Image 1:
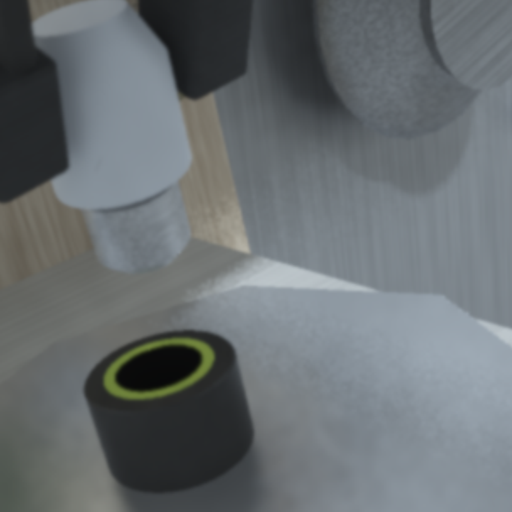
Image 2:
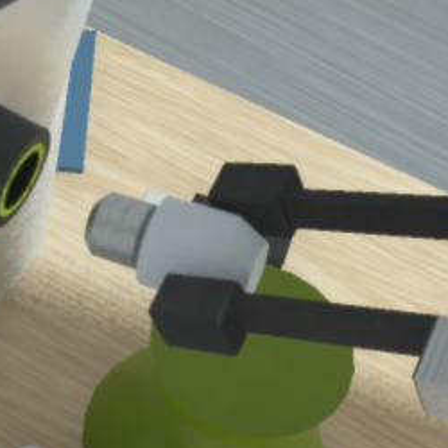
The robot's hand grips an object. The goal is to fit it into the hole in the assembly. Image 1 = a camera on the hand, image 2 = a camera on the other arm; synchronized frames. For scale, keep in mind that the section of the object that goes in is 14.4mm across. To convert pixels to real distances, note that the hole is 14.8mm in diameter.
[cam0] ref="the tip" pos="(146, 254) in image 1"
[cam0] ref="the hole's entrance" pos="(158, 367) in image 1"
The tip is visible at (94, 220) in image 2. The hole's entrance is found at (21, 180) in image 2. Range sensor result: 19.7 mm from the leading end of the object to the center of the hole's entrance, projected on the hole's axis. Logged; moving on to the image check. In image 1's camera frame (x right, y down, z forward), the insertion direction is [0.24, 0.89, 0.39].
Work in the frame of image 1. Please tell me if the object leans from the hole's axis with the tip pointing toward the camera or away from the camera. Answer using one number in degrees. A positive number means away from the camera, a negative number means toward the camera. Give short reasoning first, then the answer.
If it were straight, the object would be seen about 70° from end-on
It's seen about 59° from end-on
Its rear end leans 70 - 59 = 11° toward the camera, so its tip points away from the camera
Answer: 11
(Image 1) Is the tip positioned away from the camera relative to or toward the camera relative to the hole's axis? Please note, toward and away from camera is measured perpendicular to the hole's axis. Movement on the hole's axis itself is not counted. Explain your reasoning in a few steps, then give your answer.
Image 1: tip at (146, 254), hole at (158, 367)
Image 2: tip at (94, 220), hole at (21, 180)
Let g be the gap along the axis, d the offset away from image 1's camera, and s the offset to the right in image 1
s ≈ 2.9 mm
In image 1 it looks 16.7 mm out along the axis: 0.88 g + 0.47 d - 0.01 s = 16.7
In image 2 it looks 0.2 mm across the axis (down is positive): 0.85 d + 0.53 s = 0.2
Solving: g = 19.9 mm, d = -1.6 mm
Answer: Toward
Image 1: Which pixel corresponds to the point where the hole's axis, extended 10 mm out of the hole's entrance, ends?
(143, 312)
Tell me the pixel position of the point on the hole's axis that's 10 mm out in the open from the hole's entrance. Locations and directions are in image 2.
(59, 200)
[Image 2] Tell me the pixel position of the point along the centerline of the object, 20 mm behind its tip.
(182, 248)
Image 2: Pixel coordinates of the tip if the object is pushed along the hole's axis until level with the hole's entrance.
(17, 179)
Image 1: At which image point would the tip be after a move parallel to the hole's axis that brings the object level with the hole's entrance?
(177, 366)
